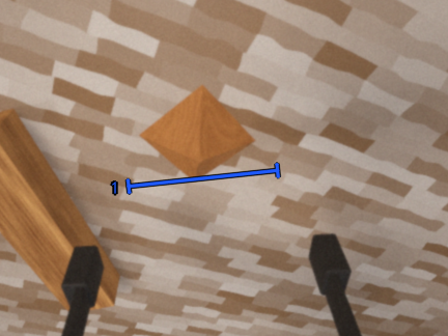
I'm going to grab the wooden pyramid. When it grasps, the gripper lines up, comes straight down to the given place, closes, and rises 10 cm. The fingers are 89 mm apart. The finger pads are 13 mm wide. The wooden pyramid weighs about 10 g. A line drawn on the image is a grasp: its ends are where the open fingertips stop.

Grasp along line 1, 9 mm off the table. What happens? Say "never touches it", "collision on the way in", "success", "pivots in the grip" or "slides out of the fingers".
slides out of the fingers
